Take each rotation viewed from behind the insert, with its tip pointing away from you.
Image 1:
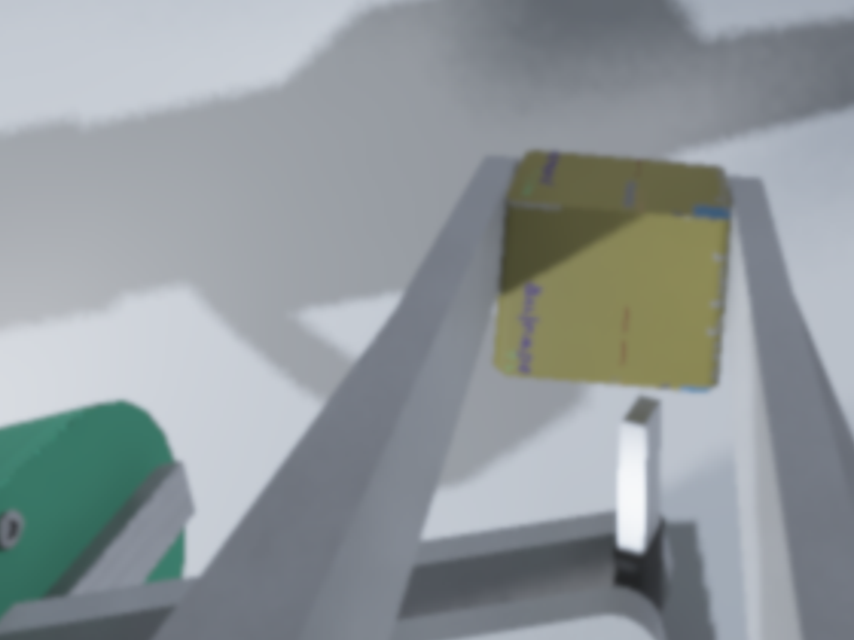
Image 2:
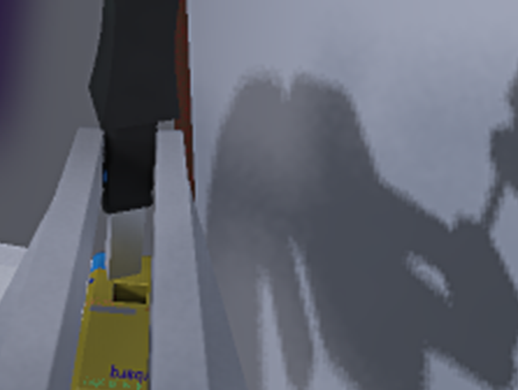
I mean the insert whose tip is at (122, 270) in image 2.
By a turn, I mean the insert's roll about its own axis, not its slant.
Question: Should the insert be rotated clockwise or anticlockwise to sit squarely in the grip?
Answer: Clockwise
